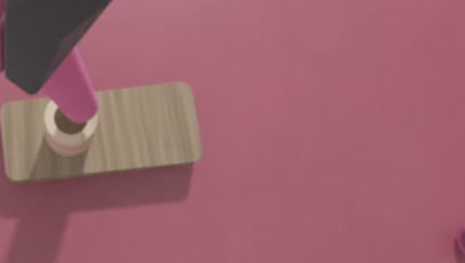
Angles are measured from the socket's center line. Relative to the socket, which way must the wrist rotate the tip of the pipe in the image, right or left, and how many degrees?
Left, 8 degrees
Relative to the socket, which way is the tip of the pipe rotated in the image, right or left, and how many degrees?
Right, 8 degrees
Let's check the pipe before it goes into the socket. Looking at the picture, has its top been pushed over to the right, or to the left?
Left
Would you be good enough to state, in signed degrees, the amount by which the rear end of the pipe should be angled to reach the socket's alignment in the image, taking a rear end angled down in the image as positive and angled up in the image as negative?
-5°
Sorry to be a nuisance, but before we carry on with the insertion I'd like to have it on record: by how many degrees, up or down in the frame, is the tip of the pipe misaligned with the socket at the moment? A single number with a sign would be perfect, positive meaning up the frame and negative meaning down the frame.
+5°
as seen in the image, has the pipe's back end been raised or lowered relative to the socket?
it's been lowered.
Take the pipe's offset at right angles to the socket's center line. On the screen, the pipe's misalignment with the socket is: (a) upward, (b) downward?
(a) upward
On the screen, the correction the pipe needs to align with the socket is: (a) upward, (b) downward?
(b) downward
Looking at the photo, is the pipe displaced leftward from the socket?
No
